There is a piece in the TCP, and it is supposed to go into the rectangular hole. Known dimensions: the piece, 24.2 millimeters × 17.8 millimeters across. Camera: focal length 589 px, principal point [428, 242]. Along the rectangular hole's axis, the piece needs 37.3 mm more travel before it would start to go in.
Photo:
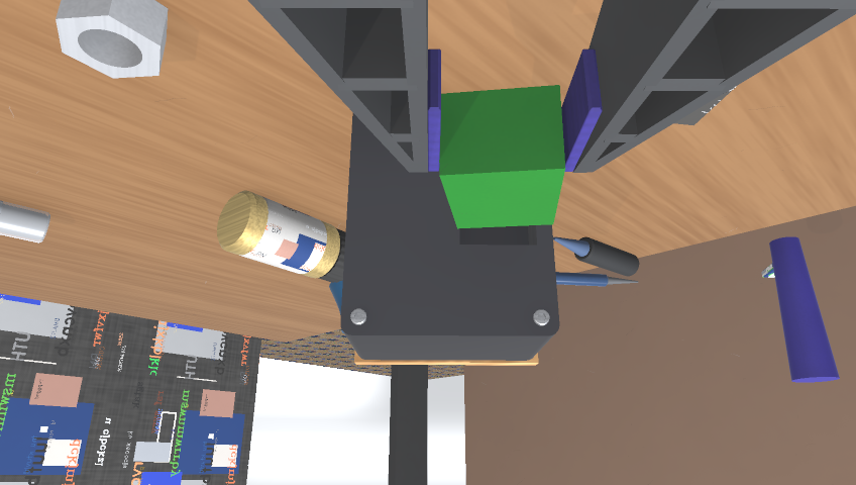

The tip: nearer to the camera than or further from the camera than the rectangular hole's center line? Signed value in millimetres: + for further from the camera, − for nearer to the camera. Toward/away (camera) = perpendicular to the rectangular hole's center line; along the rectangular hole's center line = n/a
-9.4
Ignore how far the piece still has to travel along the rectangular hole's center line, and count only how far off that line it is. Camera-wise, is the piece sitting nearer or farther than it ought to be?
nearer
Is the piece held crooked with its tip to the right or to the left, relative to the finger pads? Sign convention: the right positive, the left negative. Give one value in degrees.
8
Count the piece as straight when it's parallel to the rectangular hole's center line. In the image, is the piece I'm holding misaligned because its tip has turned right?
Yes
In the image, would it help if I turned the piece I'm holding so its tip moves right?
No
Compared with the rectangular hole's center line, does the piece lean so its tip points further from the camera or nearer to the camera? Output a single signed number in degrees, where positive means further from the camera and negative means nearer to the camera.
8
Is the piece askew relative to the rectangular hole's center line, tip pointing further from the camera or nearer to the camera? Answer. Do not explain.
further
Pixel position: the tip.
[503, 193]
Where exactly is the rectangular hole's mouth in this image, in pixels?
[497, 218]
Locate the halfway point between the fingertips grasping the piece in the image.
[499, 144]
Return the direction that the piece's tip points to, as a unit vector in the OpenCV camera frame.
[0.14, 0.26, 0.96]
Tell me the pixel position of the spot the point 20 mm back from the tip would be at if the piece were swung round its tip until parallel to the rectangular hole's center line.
[514, 155]
